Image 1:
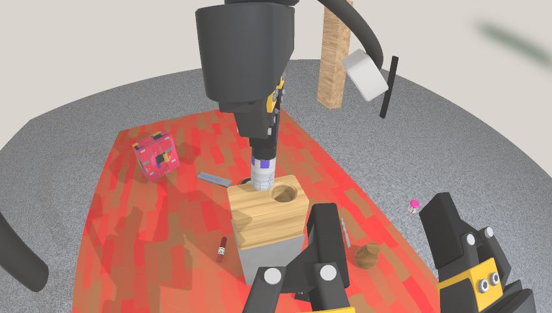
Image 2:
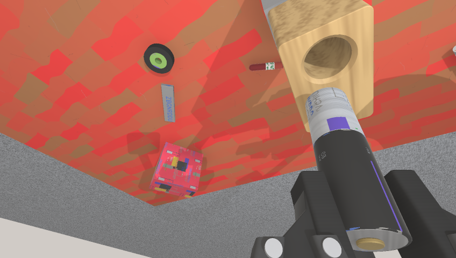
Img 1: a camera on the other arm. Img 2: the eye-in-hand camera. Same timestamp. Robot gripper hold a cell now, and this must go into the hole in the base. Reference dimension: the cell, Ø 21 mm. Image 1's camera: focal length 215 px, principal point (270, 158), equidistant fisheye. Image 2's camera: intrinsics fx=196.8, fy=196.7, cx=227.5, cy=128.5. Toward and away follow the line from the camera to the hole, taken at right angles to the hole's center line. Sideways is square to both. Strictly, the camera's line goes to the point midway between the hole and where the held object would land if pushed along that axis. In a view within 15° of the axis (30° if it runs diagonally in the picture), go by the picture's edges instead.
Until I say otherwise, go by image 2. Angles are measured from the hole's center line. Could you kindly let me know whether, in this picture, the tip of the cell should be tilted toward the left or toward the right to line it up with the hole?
The tip should be tilted toward the left.

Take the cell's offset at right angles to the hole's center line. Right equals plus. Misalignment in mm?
-10.3 mm

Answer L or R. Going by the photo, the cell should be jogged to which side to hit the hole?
R

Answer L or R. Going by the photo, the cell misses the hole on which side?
L

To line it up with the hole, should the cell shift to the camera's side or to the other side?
the camera's side

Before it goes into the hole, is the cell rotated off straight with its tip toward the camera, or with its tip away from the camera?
It's rotated with its tip away from the camera.

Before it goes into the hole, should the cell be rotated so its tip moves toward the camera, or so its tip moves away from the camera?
It should be rotated so its tip moves toward the camera.
